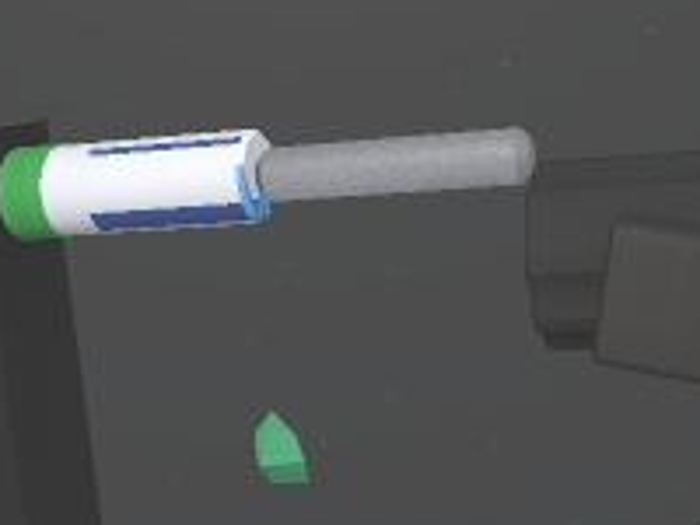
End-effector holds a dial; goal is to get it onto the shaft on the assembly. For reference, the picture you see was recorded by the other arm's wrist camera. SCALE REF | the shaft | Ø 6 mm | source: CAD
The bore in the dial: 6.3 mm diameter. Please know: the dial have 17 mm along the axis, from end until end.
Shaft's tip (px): (532,154)
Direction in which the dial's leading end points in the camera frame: [-0.95, 0.07, 0.30]
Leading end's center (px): (545,255)
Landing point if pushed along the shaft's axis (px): (529,256)
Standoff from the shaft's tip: 1.7 mm
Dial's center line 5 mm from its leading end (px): (593,253)
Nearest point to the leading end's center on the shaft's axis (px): (548,153)
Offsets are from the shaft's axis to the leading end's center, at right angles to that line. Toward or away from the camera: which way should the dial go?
Away from the camera
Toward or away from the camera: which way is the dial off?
Toward the camera
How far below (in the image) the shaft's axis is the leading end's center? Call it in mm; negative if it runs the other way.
+10.5
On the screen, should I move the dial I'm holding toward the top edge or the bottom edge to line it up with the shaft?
top
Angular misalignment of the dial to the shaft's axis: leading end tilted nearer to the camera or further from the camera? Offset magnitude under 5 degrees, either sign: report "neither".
neither
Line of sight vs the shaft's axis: 77 degrees
